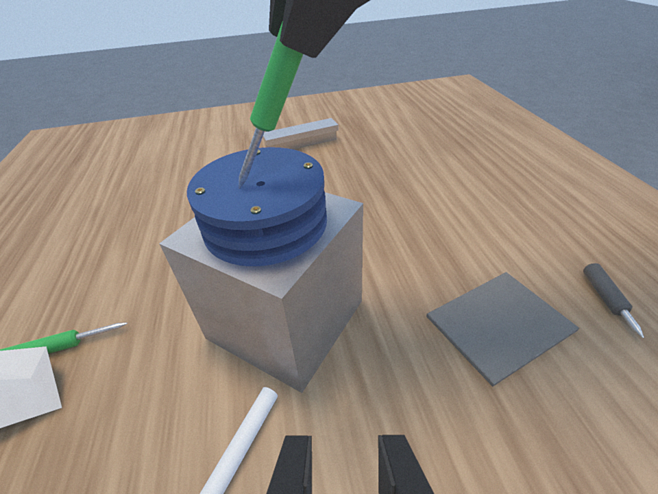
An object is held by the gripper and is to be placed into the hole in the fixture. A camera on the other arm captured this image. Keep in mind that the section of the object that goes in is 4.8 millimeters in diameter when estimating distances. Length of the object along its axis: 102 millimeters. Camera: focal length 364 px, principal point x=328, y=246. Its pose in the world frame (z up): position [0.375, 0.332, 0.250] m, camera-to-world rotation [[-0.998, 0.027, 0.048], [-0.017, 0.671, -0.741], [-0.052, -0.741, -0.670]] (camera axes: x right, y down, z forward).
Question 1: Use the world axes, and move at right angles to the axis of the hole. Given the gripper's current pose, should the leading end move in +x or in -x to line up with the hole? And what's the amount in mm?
-x, 11.6 mm
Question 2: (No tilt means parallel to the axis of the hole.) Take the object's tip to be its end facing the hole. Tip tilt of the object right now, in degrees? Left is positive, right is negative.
+29°
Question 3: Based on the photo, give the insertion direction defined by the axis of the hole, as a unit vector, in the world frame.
[0.00, 0.00, -1.00]
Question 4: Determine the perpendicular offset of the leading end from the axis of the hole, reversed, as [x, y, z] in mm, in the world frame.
[-11.6, -5.0, 0.0]
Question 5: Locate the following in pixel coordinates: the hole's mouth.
x=260, y=183
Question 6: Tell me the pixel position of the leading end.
x=239, y=188
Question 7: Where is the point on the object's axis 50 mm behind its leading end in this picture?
x=268, y=106
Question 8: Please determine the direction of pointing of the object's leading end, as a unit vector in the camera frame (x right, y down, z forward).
[-0.42, 0.75, 0.50]
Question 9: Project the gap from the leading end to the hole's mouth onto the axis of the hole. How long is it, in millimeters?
0.3 mm
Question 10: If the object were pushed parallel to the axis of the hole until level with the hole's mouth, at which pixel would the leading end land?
x=239, y=189
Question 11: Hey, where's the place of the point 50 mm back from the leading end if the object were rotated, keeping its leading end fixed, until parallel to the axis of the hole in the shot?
x=216, y=100
